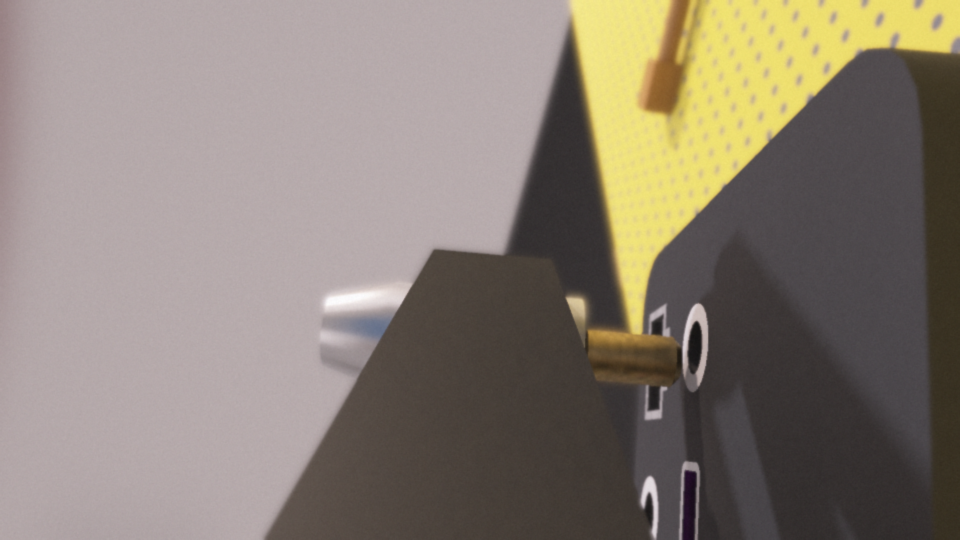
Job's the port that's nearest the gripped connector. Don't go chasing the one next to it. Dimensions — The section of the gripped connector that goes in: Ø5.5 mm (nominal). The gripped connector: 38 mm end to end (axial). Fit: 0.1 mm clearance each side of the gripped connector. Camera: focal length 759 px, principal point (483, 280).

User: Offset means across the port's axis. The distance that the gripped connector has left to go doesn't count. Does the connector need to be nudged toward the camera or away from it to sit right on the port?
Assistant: Toward it
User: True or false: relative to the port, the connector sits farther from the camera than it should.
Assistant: True
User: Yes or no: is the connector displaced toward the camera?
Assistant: No
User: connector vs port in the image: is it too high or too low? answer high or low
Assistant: low
